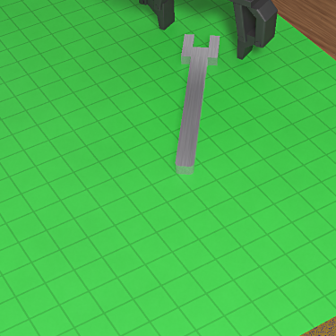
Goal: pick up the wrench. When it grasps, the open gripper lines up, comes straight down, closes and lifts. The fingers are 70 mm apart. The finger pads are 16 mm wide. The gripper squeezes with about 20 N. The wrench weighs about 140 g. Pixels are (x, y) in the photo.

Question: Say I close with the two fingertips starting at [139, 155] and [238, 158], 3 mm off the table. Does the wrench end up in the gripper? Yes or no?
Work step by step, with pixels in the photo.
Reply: Way in: clear.
The fingers overlap it by 4 mm from their tips.
Width at the pads: 12 mm
Once gripped, the pads press on it head-on.
Weight: about 140 g
Center of mass: [194, 93], 71 mm horizontally from the middle of where it's gripped
The pads can hold that.
Answer: Yes
